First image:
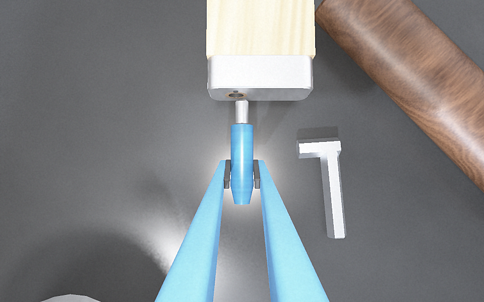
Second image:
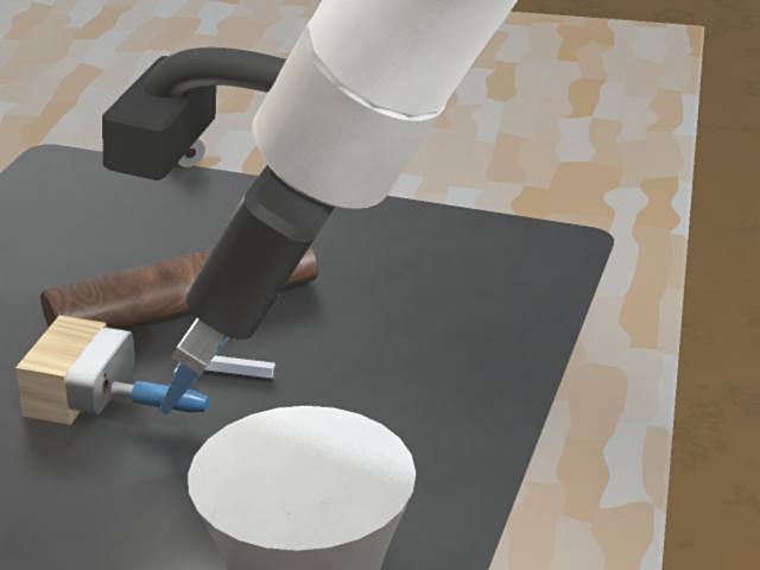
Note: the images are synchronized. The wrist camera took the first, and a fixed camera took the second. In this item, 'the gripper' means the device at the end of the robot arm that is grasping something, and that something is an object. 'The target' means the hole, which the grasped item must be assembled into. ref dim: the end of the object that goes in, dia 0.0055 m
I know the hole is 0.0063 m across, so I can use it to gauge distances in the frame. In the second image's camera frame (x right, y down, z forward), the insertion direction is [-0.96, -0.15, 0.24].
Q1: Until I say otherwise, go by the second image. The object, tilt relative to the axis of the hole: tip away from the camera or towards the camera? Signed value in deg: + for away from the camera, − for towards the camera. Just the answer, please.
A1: 0
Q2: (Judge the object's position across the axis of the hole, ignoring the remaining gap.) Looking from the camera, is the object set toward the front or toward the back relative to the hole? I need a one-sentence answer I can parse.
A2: It is set toward the back.
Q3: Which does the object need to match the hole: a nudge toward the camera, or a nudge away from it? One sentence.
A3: It needs a nudge toward the camera.
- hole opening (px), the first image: (236, 95)
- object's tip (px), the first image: (241, 100)
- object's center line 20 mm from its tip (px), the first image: (241, 147)
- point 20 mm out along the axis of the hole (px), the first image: (235, 143)
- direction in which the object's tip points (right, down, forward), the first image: [0.00, -1.00, 0.09]
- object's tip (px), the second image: (112, 387)
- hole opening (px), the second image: (105, 386)
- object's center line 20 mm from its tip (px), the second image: (155, 395)
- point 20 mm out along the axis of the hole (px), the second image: (149, 394)
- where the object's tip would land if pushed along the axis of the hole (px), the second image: (108, 387)
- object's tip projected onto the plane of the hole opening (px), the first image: (241, 96)
